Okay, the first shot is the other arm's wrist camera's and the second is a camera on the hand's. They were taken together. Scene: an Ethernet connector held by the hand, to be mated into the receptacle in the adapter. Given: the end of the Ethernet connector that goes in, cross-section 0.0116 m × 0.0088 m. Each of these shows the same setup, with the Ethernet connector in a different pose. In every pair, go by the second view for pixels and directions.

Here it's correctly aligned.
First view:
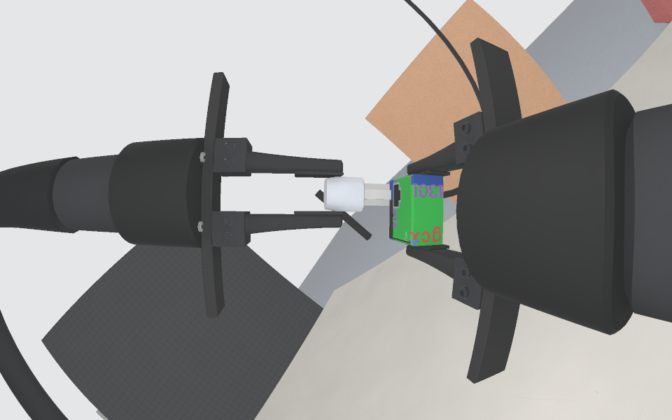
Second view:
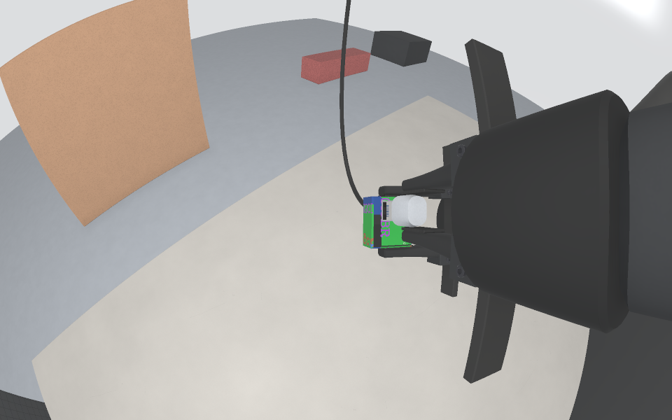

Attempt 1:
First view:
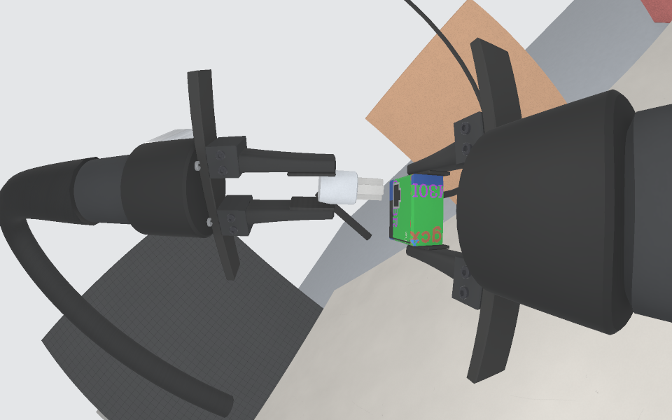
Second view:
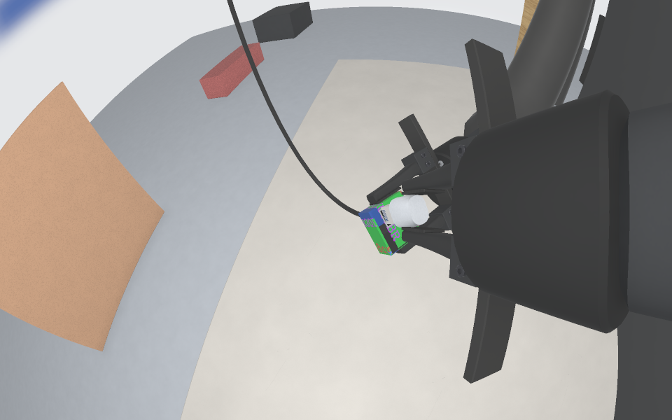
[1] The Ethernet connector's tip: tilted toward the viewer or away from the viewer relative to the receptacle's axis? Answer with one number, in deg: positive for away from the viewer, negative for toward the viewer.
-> 1
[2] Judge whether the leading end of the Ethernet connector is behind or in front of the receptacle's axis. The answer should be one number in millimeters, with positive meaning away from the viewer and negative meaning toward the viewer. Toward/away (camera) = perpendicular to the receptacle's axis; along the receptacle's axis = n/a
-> -5
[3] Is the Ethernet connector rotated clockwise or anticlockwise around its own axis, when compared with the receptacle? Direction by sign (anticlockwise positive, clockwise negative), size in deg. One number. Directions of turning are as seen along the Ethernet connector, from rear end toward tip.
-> -9
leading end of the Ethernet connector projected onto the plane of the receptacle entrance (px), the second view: (381,214)
